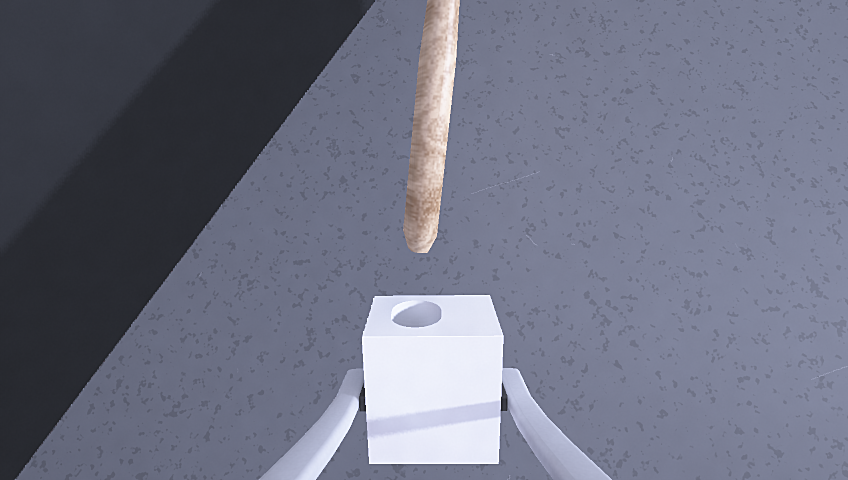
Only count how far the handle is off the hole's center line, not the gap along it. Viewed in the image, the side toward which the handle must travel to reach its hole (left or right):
Left

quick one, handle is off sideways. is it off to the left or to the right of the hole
to the right

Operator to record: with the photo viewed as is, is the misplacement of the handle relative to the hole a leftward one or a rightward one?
Rightward

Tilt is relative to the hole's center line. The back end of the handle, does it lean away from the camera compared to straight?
Yes

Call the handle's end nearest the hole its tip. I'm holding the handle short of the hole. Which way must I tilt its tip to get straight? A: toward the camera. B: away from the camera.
B

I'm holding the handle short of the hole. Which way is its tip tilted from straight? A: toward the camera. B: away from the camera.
A

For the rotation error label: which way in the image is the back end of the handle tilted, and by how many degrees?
Right, 6.7°

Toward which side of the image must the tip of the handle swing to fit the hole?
Right

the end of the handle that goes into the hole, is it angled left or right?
left

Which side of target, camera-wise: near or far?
Near.

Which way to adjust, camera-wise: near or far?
Far.
